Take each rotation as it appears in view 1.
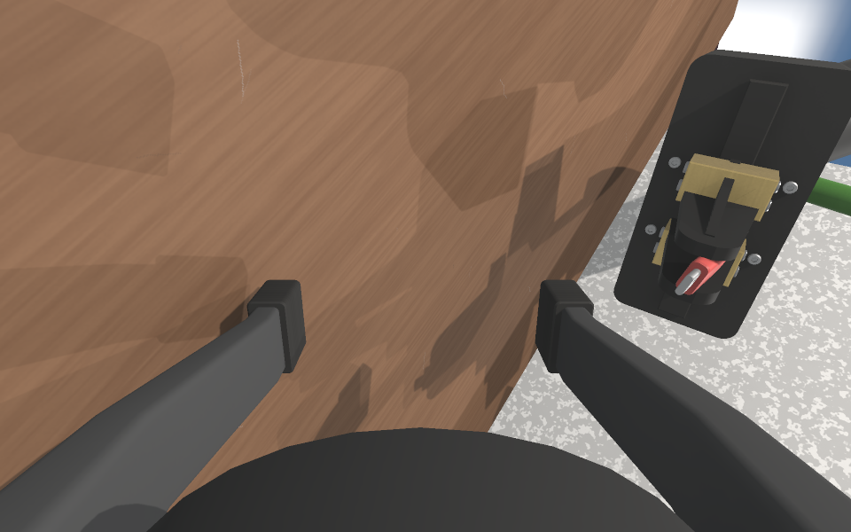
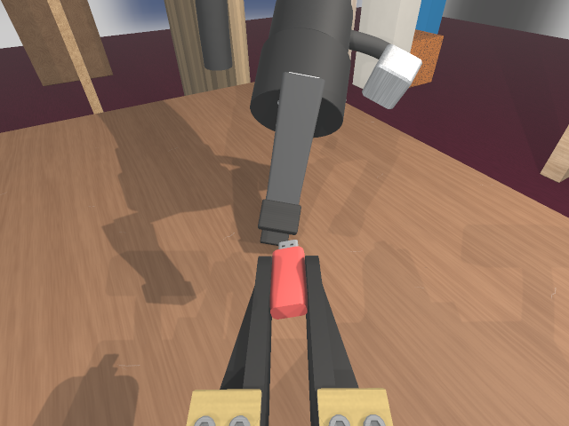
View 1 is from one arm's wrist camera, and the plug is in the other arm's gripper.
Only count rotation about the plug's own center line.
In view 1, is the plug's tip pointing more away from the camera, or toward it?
toward
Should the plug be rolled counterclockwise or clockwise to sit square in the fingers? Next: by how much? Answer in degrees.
counterclockwise, 12°
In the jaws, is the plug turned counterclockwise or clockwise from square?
clockwise
